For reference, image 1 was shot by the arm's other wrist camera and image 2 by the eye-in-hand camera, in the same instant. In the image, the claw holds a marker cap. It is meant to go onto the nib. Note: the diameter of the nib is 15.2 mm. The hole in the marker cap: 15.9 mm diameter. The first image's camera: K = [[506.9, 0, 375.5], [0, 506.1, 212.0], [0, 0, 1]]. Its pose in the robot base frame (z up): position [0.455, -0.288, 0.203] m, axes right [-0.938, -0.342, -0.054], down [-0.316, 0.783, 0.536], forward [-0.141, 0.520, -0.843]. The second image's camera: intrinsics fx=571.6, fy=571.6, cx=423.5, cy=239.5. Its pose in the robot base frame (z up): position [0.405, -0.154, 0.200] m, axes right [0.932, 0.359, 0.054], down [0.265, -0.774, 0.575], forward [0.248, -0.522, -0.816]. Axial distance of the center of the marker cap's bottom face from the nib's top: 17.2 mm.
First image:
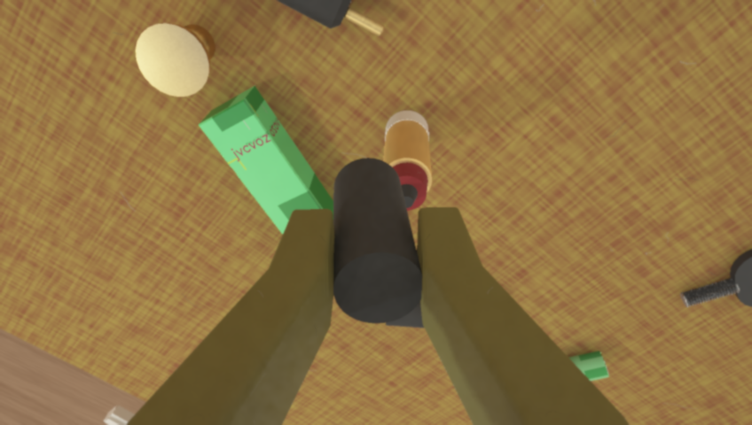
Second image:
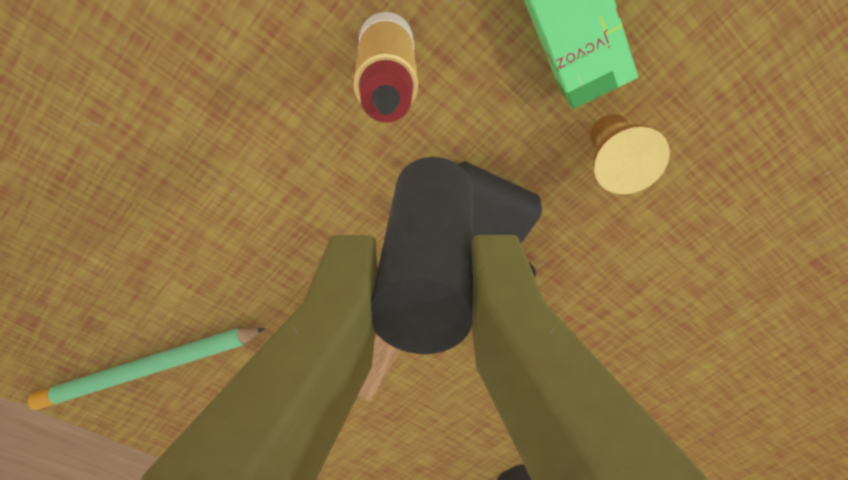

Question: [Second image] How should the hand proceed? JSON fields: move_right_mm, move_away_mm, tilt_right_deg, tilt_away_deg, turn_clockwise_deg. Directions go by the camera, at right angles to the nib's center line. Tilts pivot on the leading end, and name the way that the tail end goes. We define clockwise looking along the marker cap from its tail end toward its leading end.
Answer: {"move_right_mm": -10.5, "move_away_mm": -15.7, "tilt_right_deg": 7, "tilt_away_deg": -1, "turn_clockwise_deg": 0}
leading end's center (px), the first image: [367, 187]
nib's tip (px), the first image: [406, 202]
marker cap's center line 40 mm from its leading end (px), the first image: [377, 274]
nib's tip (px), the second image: [386, 106]
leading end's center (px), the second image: [434, 190]
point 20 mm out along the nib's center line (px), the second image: [386, 140]
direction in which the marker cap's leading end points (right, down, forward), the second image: [0.07, -0.59, 0.80]
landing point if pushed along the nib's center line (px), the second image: [429, 158]
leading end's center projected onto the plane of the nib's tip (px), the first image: [371, 160]
